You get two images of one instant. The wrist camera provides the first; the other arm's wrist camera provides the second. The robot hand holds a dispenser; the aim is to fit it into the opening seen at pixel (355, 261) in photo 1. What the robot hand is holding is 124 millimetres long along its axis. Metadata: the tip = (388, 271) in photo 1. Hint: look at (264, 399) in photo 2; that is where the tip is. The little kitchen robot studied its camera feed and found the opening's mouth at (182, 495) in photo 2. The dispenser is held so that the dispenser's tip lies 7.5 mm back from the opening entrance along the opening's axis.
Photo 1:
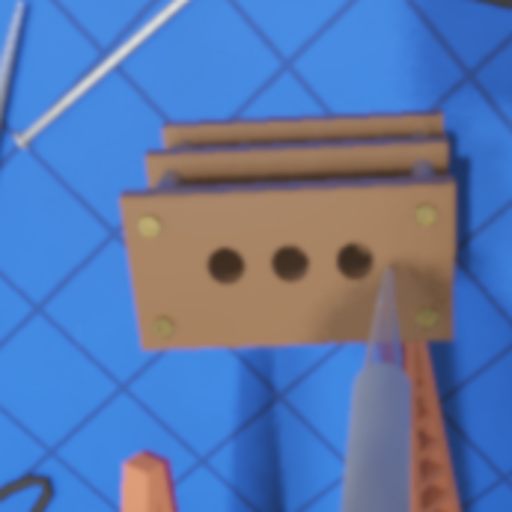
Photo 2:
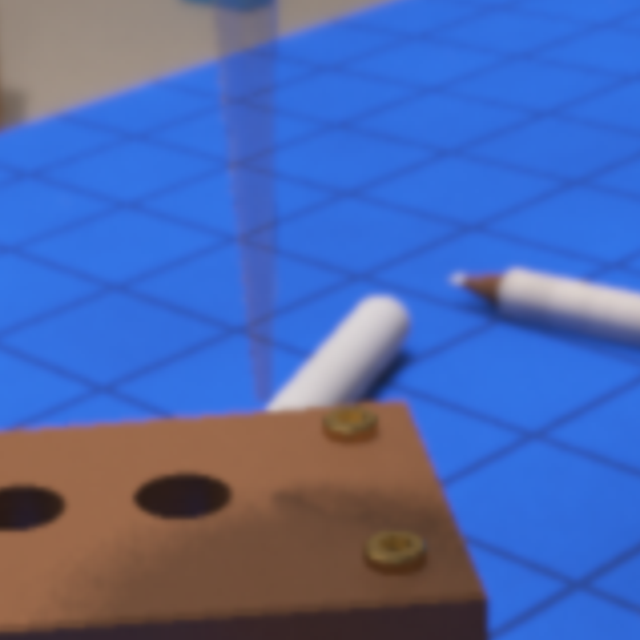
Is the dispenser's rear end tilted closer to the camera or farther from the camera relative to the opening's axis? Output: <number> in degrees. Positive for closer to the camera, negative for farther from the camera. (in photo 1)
1
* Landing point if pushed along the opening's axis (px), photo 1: (387, 257)
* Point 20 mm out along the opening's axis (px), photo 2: (170, 253)
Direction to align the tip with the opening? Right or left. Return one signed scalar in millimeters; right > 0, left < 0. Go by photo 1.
-6.5
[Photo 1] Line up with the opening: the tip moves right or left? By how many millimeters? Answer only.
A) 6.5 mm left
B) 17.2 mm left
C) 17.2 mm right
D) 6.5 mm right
A
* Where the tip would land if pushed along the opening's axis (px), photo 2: (267, 487)
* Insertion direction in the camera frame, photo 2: [0.10, 0.89, 0.45]
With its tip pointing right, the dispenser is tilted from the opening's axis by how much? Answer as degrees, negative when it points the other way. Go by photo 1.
1
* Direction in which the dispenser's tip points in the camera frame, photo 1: [0.05, -0.53, 0.84]
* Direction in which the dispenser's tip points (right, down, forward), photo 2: [0.12, 0.90, 0.43]
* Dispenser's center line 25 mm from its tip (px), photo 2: (248, 74)
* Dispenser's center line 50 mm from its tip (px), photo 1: (382, 376)
